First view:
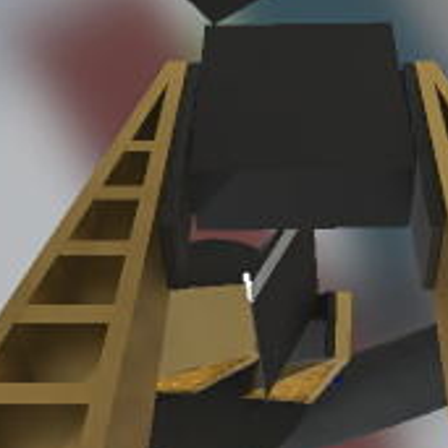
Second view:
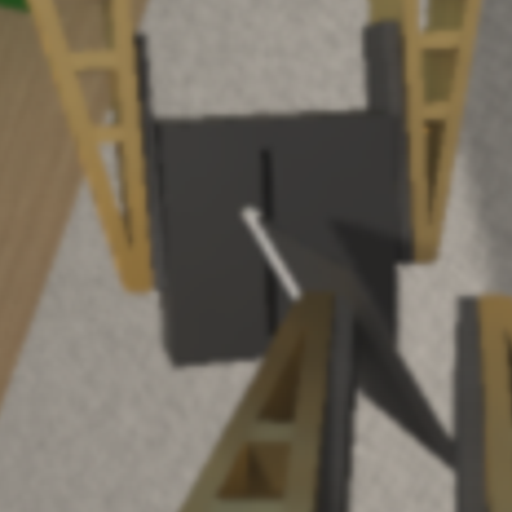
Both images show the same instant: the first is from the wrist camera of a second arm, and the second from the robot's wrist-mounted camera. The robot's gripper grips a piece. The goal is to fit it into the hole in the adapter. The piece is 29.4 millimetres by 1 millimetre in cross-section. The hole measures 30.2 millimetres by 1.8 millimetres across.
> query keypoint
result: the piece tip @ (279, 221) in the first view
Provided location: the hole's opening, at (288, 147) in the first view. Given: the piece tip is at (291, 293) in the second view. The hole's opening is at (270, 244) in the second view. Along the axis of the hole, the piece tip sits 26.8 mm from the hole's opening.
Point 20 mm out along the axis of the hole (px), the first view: (289, 211)
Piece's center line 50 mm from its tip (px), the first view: (292, 344)
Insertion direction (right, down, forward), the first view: [0.00, -0.78, -0.63]
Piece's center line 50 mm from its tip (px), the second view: (407, 376)
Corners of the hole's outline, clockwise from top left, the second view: (261, 150), (272, 150), (279, 335), (269, 336)
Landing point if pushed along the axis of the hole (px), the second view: (258, 261)
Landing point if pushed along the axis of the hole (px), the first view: (277, 137)
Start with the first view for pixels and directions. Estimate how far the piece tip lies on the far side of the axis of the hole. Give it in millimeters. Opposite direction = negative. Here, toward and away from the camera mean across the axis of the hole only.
2.7
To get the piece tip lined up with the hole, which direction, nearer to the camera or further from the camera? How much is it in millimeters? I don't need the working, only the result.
Nearer, 2.7 mm
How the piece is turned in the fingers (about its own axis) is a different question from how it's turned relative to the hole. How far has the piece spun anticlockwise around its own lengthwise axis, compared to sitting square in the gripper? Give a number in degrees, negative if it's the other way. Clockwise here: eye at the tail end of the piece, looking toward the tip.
31
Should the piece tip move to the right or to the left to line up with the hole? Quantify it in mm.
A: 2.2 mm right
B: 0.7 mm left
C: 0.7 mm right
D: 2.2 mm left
A
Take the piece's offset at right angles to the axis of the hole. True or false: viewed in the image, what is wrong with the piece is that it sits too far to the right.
False
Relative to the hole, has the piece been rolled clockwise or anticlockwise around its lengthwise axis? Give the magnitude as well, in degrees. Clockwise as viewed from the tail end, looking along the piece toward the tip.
Anticlockwise, 28 degrees
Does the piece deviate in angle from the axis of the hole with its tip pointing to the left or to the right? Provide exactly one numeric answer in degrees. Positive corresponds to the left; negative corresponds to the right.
3
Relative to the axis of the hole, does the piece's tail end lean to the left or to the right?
Right
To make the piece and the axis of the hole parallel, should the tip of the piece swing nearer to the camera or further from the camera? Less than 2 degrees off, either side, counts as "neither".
neither
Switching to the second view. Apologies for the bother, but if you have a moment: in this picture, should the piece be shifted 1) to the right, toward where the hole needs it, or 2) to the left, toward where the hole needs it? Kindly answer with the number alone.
1
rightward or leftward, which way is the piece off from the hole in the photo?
leftward
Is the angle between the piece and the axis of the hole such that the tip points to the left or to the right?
Left
